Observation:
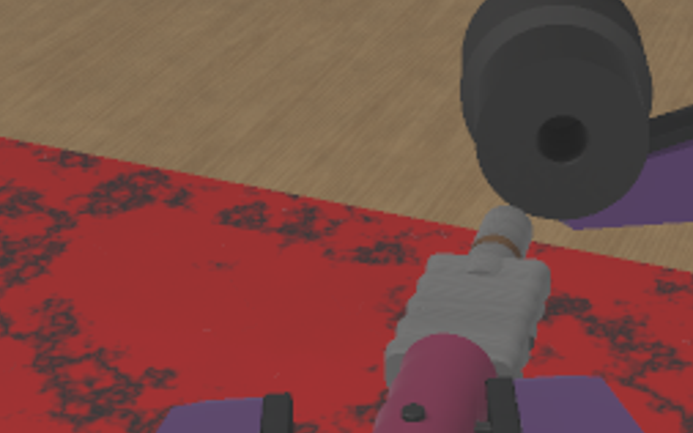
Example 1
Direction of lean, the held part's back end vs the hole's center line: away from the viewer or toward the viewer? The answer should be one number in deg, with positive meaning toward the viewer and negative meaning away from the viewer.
1
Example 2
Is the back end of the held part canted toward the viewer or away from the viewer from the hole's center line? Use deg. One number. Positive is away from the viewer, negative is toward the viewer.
-1
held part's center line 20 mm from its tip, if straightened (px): [513, 355]
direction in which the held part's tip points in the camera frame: [0.16, -0.24, 0.96]
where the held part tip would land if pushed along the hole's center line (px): [502, 108]
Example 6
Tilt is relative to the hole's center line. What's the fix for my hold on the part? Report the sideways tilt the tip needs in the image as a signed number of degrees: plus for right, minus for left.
-11°
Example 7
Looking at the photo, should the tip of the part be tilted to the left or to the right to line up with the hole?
To the left.
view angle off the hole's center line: 24°
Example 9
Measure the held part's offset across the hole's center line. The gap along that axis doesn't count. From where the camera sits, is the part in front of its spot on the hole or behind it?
in front
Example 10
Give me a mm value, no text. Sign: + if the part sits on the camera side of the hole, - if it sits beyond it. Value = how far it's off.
4.0
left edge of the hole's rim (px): [537, 142]
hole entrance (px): [562, 140]
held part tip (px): [507, 228]
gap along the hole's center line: 0.0255 m
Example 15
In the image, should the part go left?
No
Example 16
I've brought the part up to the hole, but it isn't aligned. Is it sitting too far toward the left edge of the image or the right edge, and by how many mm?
The left edge, 5.6 mm
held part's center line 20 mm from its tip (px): [459, 351]
